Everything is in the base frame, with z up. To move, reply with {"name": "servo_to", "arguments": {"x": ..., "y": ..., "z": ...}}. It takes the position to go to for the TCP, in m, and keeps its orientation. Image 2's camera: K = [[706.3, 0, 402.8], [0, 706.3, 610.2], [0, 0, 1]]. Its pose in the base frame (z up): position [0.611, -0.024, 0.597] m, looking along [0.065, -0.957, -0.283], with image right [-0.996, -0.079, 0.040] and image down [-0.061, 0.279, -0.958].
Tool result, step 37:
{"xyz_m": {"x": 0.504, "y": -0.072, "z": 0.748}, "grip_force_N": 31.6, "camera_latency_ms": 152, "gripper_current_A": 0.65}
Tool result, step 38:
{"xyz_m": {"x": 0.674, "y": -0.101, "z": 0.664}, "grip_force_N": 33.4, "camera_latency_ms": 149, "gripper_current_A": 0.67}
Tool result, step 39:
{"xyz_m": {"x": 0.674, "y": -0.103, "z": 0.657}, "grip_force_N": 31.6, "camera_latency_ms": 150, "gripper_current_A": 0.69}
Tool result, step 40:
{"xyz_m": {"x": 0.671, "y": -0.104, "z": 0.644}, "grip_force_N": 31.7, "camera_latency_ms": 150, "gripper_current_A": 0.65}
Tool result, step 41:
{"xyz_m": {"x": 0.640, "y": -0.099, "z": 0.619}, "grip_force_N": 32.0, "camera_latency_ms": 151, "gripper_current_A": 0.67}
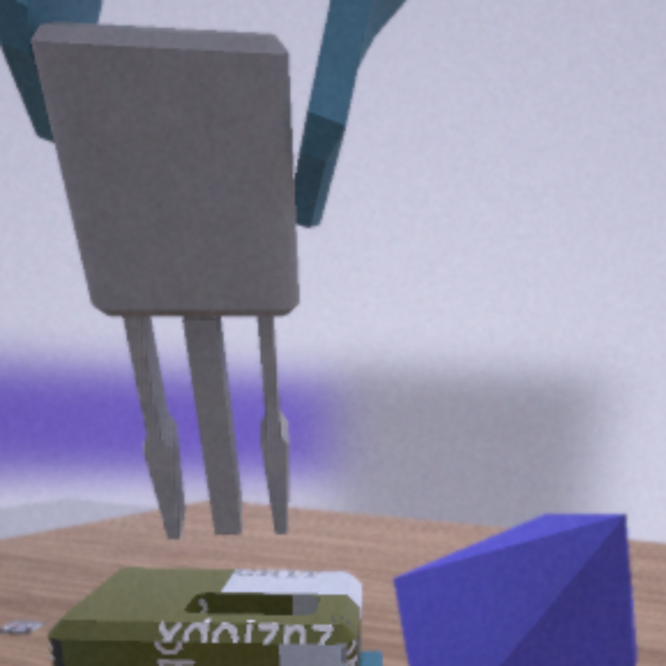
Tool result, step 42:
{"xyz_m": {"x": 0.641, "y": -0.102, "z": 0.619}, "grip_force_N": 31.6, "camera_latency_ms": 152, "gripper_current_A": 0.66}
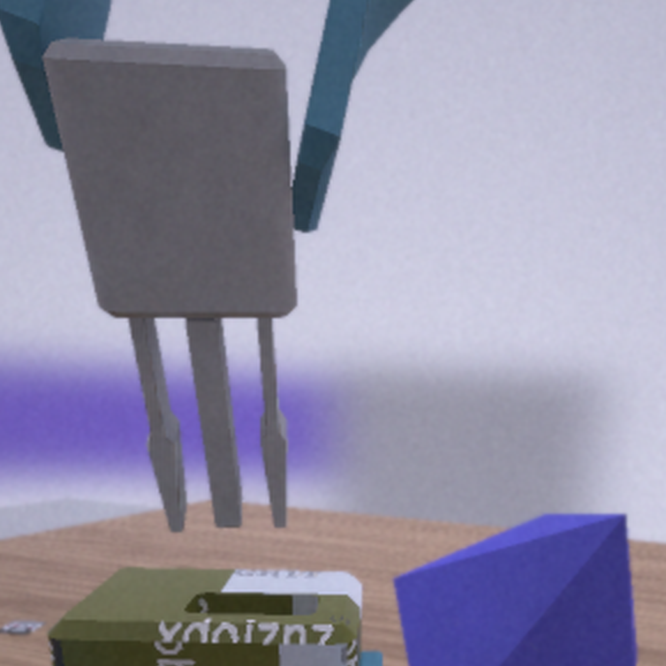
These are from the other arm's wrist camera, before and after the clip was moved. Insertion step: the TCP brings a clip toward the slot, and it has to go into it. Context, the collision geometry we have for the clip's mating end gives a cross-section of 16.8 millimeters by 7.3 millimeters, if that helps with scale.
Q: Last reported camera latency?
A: 152 ms
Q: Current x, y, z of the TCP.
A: {"x": 0.641, "y": -0.102, "z": 0.619}
